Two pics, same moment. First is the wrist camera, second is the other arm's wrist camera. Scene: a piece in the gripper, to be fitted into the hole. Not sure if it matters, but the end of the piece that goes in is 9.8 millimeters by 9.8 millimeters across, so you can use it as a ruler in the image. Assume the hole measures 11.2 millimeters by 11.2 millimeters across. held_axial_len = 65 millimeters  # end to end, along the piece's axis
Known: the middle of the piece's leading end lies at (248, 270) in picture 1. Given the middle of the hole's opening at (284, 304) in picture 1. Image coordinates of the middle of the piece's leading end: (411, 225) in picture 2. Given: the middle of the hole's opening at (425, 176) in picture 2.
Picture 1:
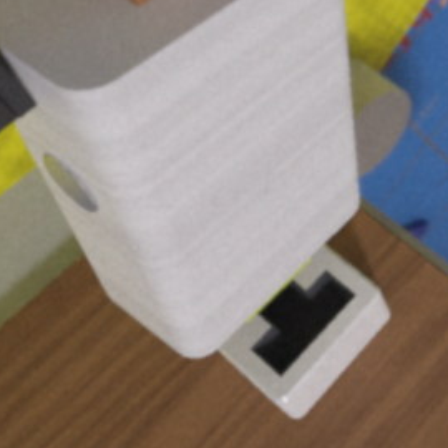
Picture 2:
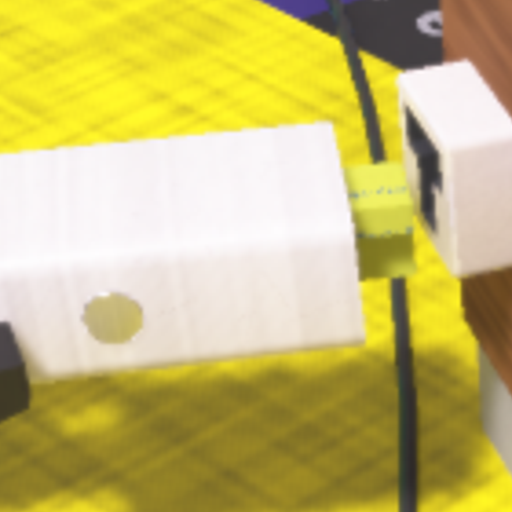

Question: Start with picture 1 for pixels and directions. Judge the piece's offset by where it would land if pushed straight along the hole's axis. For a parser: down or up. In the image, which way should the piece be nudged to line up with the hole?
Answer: down
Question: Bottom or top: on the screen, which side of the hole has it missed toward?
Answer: top
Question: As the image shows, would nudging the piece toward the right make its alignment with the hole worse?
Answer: No
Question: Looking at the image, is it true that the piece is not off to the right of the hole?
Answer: Yes
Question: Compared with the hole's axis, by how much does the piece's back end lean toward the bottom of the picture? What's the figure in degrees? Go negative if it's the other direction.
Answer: -9
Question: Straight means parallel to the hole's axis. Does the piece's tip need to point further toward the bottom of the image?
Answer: No
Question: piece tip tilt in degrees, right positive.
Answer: -7
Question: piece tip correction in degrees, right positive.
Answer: 7
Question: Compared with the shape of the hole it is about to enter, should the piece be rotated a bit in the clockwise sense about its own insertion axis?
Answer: Yes
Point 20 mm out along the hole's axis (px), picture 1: (229, 233)
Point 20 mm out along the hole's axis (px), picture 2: (236, 216)
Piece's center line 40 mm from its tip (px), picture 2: (20, 266)
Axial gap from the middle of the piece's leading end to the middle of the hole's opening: 1.9 mm
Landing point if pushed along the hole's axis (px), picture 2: (429, 221)
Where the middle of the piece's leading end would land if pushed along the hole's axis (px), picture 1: (253, 276)
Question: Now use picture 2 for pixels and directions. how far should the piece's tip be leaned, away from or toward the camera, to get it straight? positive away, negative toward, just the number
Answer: +10°
